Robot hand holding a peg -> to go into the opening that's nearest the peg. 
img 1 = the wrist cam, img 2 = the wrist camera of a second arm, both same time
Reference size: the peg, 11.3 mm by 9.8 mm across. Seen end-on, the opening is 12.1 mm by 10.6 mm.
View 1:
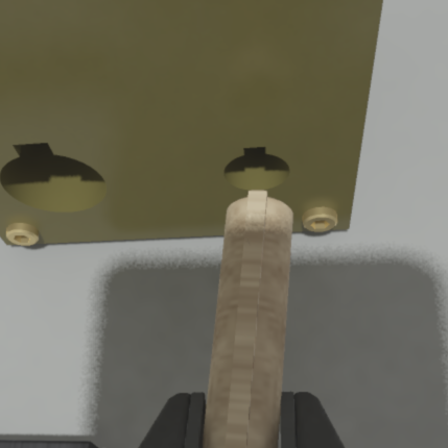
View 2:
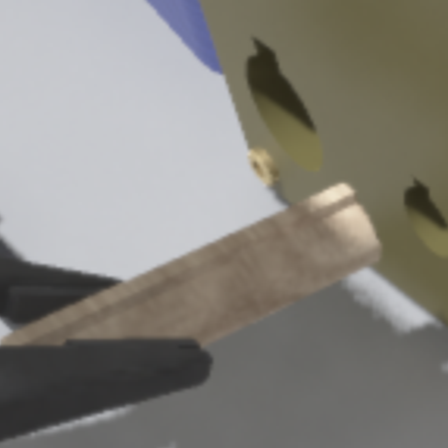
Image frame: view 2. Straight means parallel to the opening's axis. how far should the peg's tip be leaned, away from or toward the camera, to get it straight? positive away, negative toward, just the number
+4°

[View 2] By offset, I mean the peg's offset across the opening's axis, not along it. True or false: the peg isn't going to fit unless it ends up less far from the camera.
False

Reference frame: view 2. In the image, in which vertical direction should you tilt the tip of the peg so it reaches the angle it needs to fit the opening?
Up

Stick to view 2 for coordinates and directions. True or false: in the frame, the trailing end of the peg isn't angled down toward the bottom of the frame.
True

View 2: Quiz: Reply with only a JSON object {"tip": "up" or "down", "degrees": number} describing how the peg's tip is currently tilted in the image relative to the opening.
{"tip": "down", "degrees": 3}

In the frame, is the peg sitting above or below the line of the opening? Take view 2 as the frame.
Above
